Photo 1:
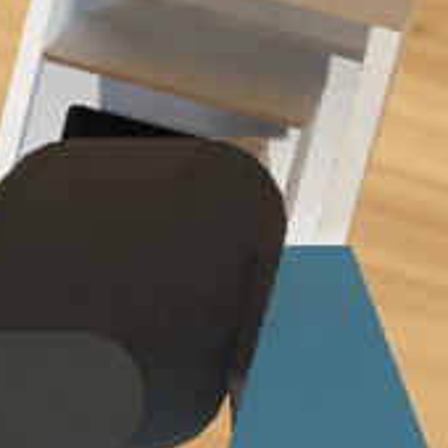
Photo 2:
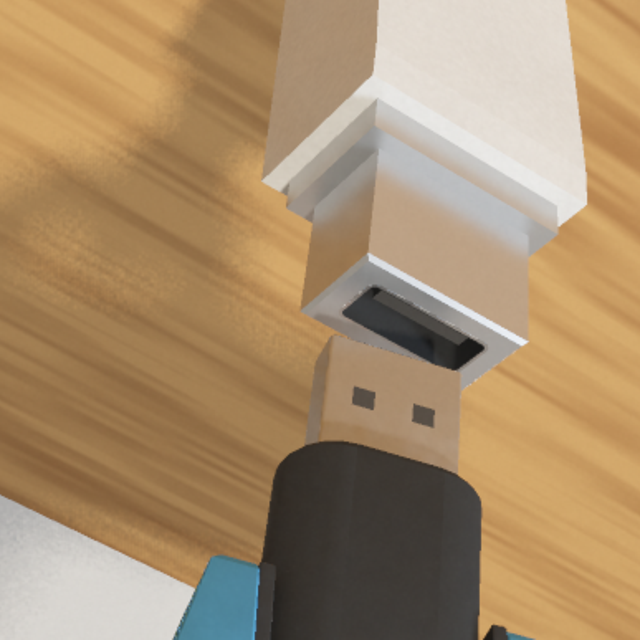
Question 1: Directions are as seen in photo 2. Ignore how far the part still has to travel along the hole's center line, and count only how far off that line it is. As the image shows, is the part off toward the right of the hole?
No

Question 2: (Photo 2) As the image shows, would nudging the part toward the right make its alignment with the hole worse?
No

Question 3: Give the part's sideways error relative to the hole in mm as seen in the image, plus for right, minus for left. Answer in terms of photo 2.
-2.0 mm

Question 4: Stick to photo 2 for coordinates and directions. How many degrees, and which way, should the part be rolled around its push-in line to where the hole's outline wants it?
16° clockwise.
